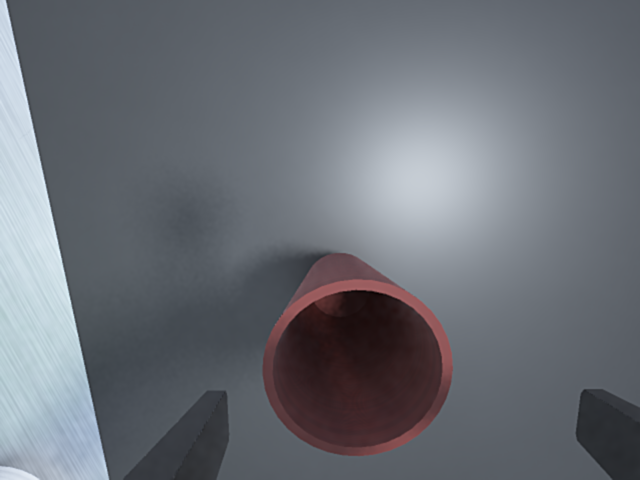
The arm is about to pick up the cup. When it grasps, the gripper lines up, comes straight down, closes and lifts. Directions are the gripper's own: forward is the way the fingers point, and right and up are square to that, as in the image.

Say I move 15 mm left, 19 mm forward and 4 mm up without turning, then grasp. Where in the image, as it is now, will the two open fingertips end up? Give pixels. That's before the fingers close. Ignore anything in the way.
[202, 368] and [493, 366]

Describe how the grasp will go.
It's held firmly, and lifts cleanly.

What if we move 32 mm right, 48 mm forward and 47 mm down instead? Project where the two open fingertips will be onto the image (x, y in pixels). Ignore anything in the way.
[331, 433] and [550, 432]

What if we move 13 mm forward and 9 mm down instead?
[240, 411] and [544, 410]

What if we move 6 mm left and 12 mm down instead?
[208, 449] and [552, 448]

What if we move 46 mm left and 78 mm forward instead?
[185, 314] and [374, 313]

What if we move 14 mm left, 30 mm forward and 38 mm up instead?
[210, 265] and [485, 264]

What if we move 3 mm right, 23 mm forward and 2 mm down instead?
[253, 375] and [532, 374]
